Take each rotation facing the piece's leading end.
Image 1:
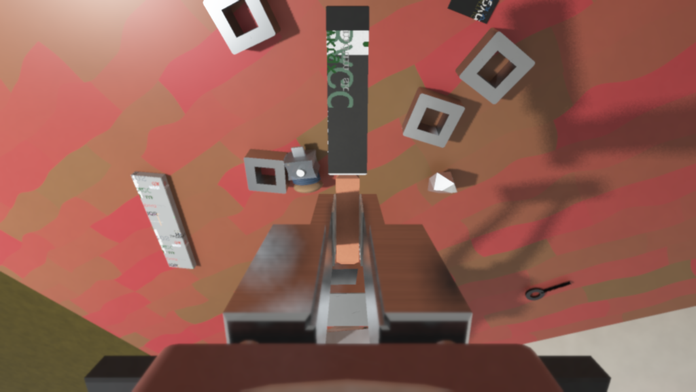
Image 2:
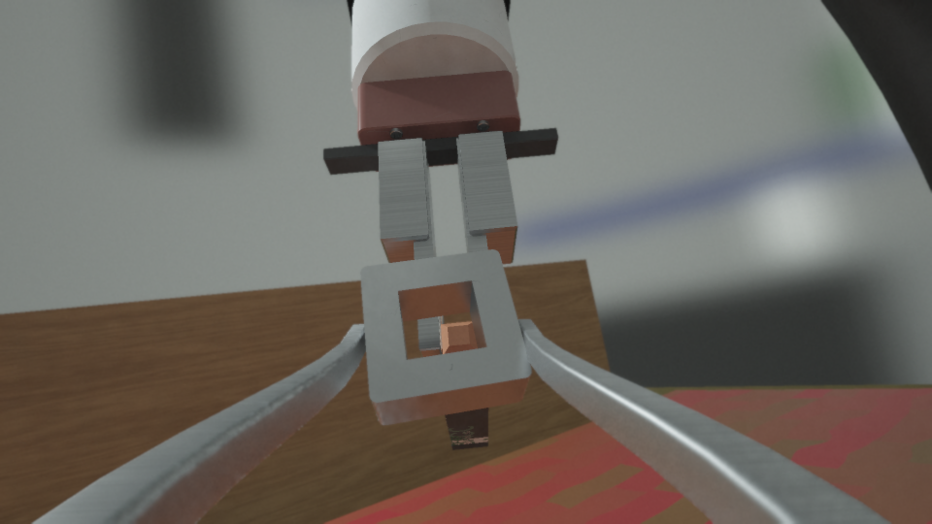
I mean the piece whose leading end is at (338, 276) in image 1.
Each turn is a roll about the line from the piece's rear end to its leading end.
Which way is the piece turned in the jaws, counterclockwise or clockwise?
Clockwise
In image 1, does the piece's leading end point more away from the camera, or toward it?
Toward
